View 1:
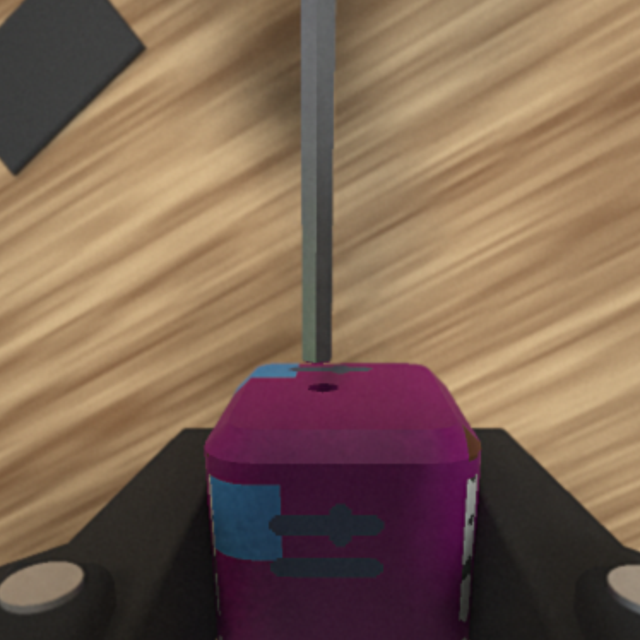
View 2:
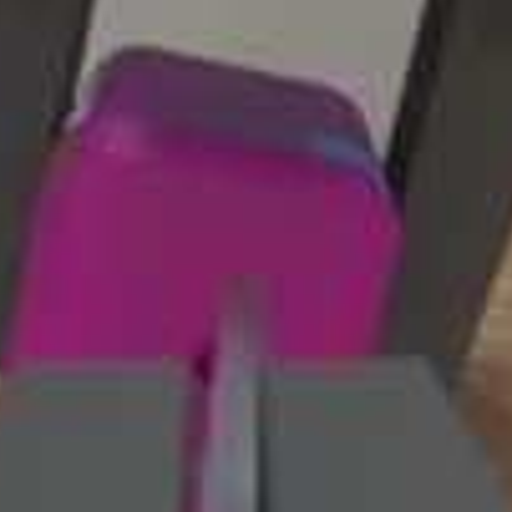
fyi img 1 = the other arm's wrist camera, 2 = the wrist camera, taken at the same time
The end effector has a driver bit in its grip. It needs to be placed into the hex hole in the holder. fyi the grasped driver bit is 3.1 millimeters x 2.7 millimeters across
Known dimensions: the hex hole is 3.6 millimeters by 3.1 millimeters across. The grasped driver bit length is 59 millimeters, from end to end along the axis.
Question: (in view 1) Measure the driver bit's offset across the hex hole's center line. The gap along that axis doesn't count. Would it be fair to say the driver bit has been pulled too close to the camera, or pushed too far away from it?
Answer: pulled
